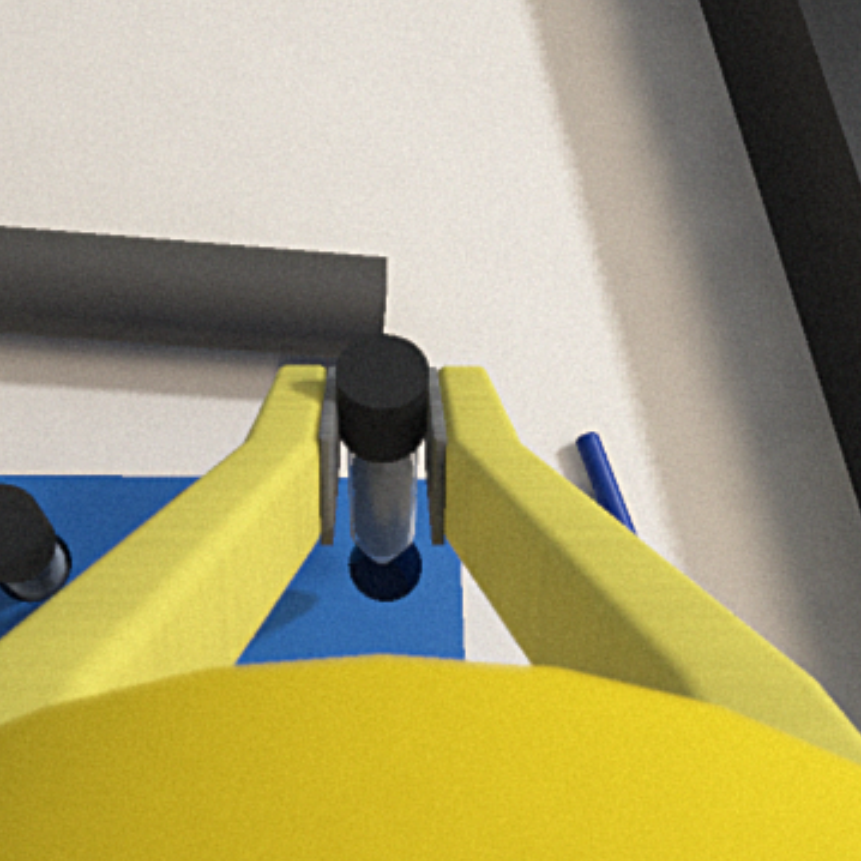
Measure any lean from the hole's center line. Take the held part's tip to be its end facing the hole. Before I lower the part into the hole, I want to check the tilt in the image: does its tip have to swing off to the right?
No
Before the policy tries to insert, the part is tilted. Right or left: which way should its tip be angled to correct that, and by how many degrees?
Left, 5 degrees
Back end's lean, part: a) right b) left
b
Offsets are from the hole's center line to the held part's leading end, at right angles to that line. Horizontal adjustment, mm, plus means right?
1 mm
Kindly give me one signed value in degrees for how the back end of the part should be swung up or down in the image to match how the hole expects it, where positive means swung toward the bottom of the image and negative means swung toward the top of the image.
+17°
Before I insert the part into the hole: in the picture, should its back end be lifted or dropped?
Dropped
